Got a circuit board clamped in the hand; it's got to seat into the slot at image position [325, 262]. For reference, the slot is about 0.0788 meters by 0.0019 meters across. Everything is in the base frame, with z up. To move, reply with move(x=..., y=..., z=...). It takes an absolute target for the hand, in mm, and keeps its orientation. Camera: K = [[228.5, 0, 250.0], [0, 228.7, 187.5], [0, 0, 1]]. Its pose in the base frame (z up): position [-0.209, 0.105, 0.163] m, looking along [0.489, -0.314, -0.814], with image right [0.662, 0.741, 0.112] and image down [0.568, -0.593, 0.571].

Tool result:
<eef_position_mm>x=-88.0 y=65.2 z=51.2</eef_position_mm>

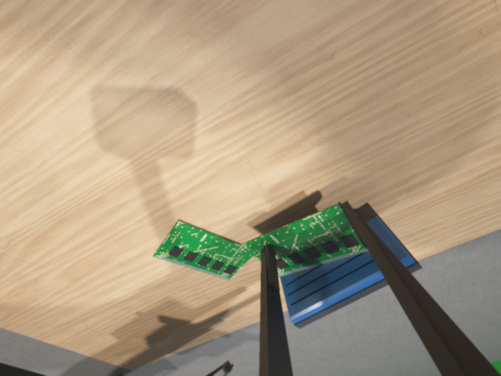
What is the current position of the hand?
x=-88.0 y=65.2 z=51.2

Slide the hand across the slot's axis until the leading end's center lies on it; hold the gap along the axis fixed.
move(x=-88.0, y=69.2, z=49.1)

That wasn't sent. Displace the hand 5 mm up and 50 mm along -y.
move(x=-88.0, y=15.2, z=56.2)
